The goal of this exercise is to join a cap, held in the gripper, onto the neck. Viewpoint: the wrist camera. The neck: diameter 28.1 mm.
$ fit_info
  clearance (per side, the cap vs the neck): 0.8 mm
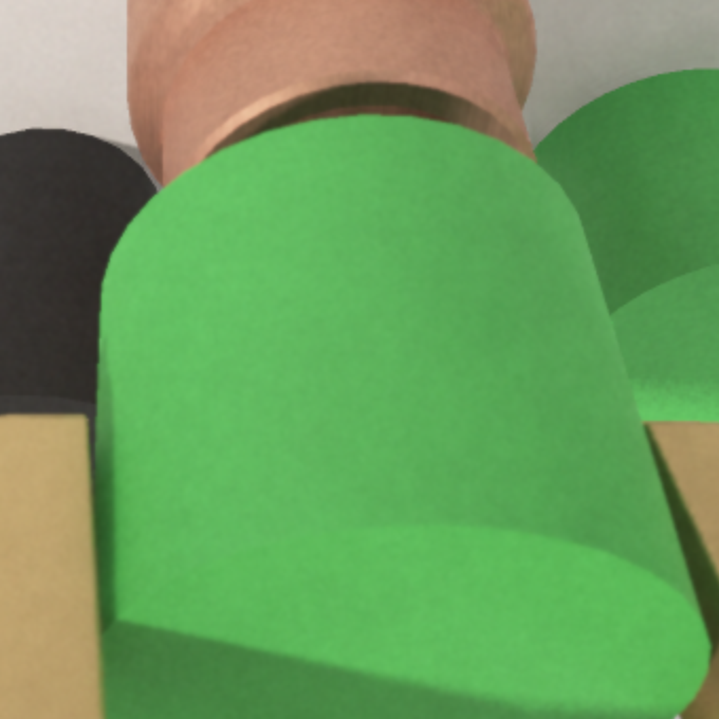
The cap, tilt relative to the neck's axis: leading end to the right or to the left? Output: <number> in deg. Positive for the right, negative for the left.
1
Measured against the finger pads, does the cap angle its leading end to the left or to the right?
Right
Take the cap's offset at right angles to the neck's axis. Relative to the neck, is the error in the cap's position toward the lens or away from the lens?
Toward the lens
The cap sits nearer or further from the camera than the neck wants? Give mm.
Nearer, 1.3 mm.
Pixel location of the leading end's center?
(335, 305)
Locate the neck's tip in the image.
(348, 229)
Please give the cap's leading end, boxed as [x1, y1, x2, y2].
[102, 113, 585, 448]
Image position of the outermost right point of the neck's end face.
(533, 194)
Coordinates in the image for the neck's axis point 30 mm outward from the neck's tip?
(400, 557)
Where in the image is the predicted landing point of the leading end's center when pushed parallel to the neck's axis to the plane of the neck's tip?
(323, 221)
